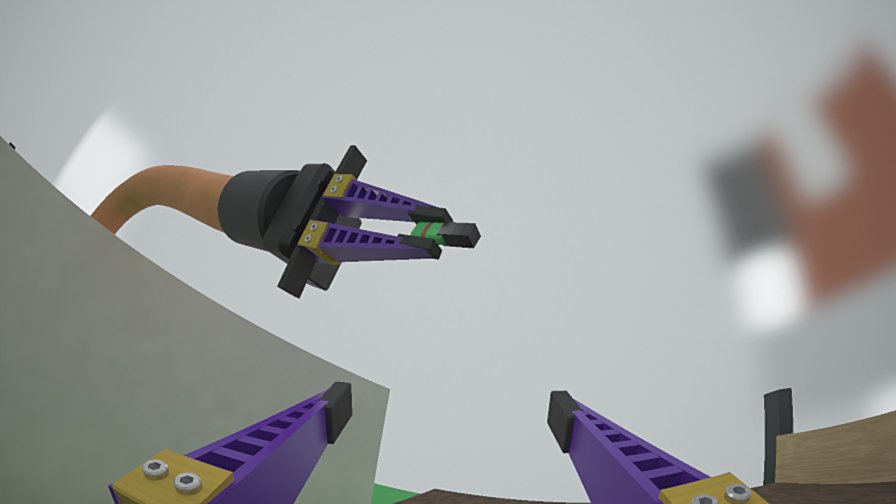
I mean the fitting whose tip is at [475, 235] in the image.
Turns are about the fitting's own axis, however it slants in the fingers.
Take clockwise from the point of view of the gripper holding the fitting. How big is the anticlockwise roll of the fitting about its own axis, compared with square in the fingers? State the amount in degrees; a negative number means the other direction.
16
